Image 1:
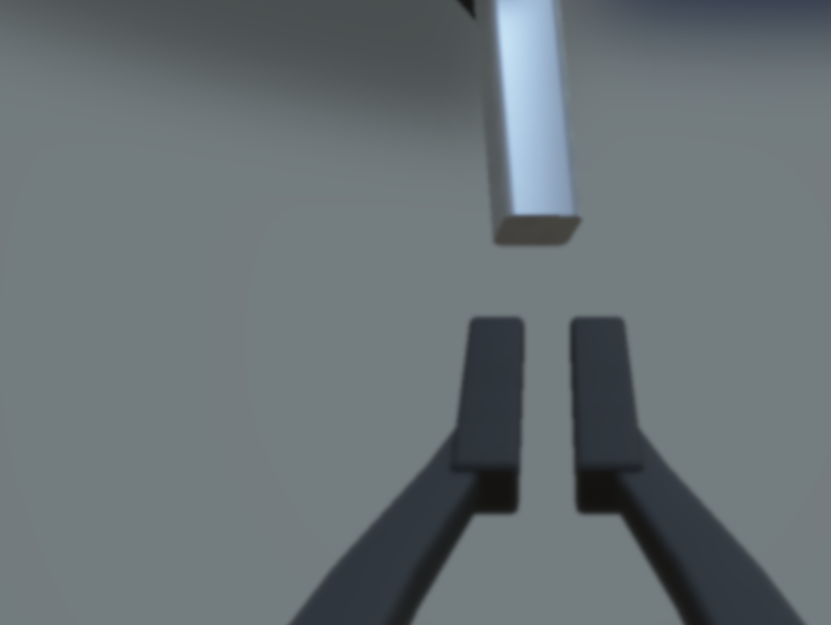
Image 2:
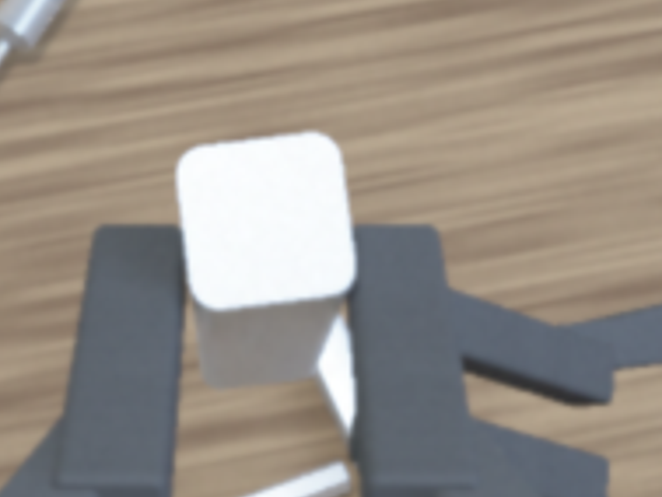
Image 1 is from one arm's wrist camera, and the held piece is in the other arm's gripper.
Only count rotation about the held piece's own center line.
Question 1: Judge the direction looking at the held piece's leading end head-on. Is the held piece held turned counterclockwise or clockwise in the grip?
Clockwise
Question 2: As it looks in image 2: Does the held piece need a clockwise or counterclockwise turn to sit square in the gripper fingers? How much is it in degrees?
Clockwise, 7 degrees
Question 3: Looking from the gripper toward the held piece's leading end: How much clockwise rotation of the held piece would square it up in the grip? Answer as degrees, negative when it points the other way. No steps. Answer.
7
